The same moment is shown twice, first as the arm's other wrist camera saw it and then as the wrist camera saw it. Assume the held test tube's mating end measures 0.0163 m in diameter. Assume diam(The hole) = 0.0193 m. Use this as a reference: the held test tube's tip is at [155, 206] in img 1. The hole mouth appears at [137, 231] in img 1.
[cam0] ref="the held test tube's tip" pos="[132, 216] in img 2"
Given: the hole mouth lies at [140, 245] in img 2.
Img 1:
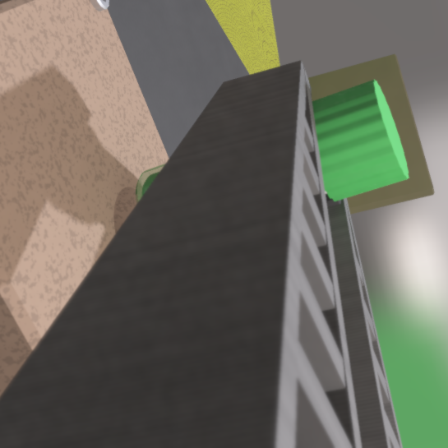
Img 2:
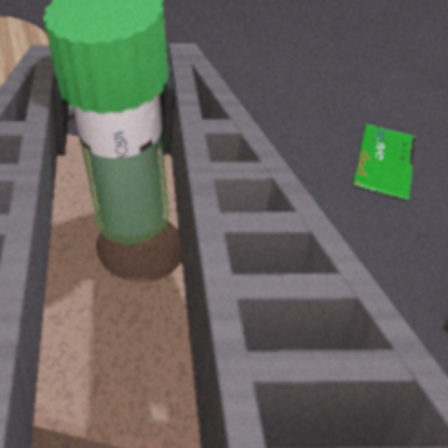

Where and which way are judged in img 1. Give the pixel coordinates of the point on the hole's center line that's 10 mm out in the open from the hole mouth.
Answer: [180, 220]

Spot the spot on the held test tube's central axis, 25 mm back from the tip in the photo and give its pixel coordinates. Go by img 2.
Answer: [120, 132]

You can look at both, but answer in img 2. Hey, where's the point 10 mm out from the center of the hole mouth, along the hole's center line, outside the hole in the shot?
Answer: [141, 213]

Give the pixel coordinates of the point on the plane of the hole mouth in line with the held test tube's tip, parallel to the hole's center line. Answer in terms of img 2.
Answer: [132, 229]

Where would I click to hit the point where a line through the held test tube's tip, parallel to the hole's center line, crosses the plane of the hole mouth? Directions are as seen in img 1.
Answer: [137, 211]

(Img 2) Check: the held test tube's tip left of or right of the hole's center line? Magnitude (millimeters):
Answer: 1.8 mm left

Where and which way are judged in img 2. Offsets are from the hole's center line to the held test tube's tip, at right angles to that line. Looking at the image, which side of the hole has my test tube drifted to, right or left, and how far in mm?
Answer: Left, 1.8 mm

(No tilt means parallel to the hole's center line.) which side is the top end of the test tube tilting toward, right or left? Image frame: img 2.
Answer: left

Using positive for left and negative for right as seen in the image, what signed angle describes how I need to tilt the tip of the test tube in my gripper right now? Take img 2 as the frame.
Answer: 6°

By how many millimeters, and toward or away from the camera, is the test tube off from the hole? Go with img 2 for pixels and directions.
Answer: 4.4 mm away from the camera.

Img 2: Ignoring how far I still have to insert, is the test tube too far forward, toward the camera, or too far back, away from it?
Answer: It's too far back.

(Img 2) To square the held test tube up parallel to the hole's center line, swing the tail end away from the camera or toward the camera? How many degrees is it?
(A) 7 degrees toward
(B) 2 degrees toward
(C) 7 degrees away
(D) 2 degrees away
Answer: D

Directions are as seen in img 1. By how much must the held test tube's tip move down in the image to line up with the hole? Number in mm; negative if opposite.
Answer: 4.1

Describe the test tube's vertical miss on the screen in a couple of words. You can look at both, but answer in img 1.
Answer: Too far up
